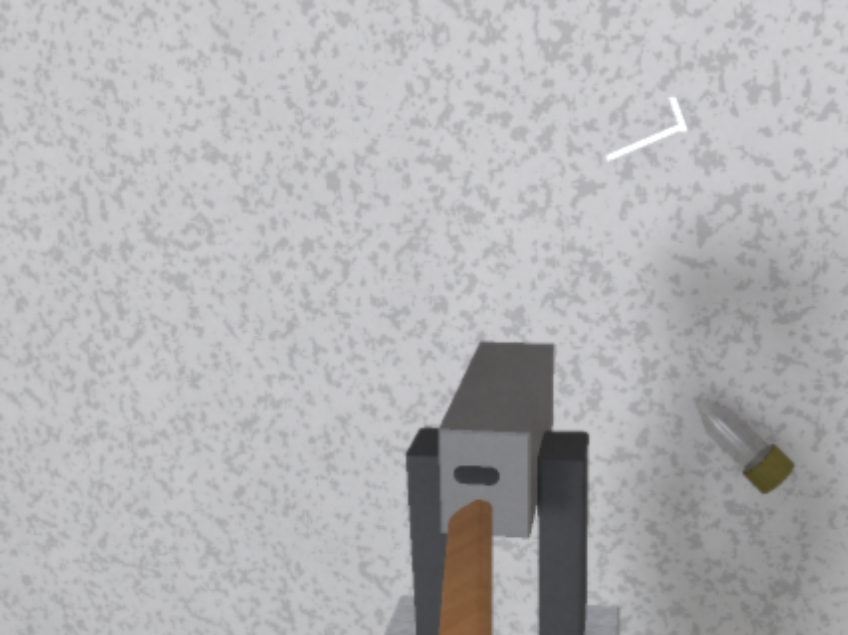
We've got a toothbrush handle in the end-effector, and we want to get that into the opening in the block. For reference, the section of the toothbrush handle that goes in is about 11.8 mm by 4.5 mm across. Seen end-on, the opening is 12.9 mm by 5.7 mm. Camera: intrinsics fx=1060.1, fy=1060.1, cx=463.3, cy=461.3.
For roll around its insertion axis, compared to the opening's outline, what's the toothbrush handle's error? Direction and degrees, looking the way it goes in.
Counterclockwise 31°
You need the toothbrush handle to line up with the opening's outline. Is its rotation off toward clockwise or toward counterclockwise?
It's off toward counterclockwise.
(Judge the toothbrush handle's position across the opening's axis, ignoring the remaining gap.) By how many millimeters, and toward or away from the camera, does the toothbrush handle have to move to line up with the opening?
6.1 mm away from the camera.
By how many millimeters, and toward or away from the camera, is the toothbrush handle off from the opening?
6.1 mm toward the camera.
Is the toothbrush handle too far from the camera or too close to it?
Too close to the camera, by 6.1 mm.
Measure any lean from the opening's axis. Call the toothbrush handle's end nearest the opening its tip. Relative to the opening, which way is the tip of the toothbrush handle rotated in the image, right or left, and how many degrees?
Left, 7 degrees
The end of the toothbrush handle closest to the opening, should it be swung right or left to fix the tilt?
It should be swung right.
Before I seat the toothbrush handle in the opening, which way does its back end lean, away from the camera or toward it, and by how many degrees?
Toward the camera, by 3 degrees.
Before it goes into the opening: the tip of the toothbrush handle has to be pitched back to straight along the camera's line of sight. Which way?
Toward the lens
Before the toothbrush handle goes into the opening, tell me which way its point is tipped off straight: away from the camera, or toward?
Away
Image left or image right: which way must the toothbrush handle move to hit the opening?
Image left
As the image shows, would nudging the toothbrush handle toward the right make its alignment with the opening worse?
Yes
